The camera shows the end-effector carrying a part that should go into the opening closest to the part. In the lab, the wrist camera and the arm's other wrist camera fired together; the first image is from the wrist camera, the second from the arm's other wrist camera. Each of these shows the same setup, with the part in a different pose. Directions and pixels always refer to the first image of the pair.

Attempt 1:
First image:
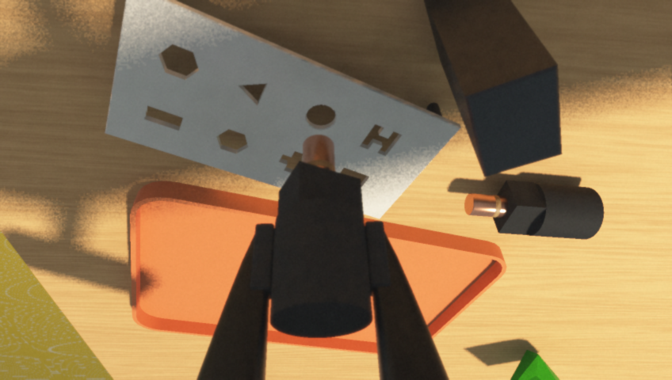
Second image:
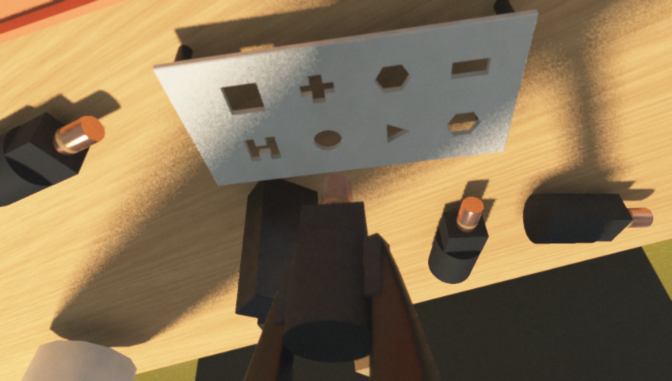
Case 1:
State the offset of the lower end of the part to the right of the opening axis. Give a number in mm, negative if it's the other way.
-1.0
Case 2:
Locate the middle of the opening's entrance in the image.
(321, 117)
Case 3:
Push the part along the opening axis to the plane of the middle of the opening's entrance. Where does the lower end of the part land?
(318, 109)

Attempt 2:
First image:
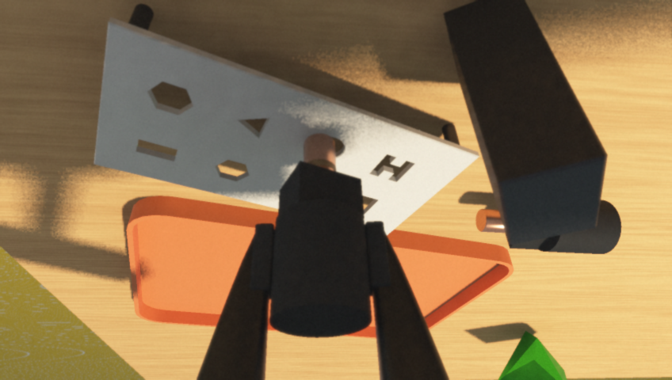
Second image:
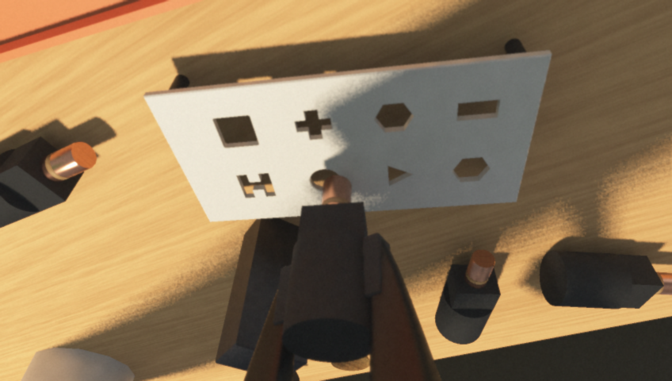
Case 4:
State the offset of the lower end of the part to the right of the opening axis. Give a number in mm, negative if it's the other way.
-2.9
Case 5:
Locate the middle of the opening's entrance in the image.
(328, 148)
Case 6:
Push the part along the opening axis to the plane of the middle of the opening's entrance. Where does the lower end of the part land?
(319, 141)

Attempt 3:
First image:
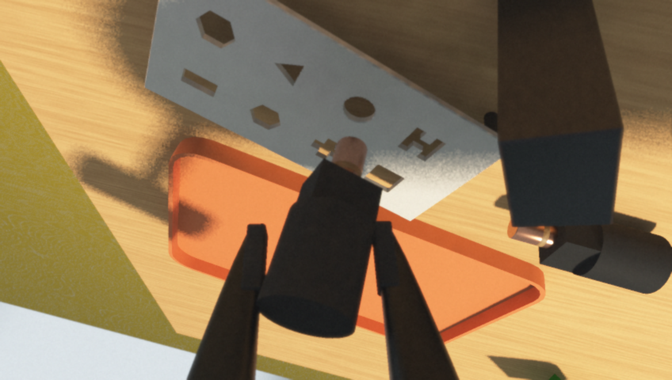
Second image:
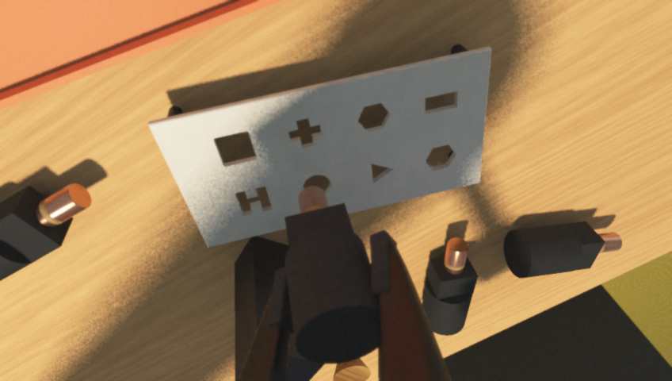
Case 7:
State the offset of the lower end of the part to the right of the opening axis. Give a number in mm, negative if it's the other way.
1.2
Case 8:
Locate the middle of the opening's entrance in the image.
(358, 110)
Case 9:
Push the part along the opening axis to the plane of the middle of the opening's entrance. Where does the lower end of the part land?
(358, 123)
